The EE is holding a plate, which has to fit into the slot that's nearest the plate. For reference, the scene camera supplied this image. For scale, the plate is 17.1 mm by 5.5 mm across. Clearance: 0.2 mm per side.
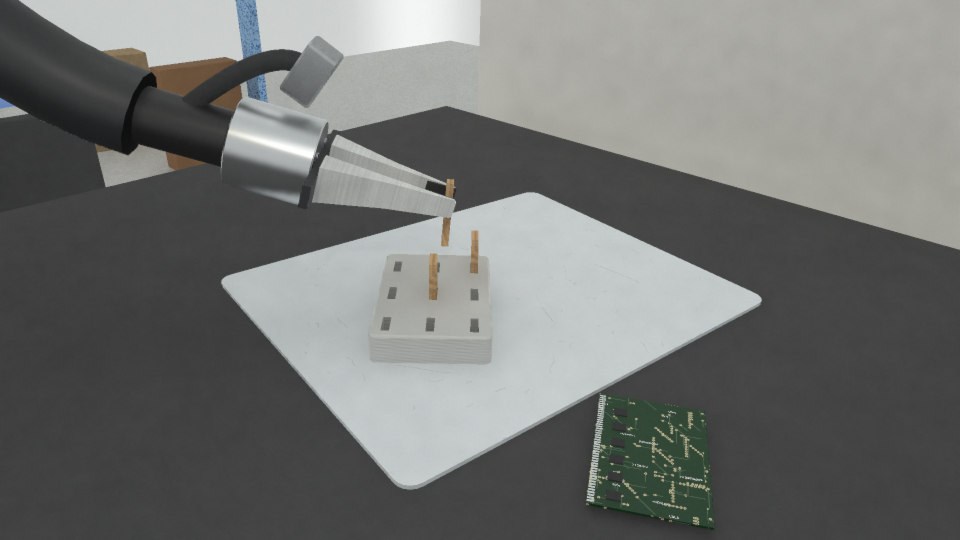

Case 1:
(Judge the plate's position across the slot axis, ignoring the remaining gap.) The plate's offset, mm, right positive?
6.8 mm
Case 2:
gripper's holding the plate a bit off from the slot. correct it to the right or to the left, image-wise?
to the left
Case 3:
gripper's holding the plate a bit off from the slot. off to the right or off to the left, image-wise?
to the right
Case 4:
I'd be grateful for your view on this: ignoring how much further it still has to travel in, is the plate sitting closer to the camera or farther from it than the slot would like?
closer
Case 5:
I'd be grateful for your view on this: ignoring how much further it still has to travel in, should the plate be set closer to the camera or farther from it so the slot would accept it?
farther
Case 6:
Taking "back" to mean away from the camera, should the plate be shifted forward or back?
back
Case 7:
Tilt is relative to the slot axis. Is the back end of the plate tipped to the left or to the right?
right
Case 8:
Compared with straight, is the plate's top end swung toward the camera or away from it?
The top end is swung away from the camera.
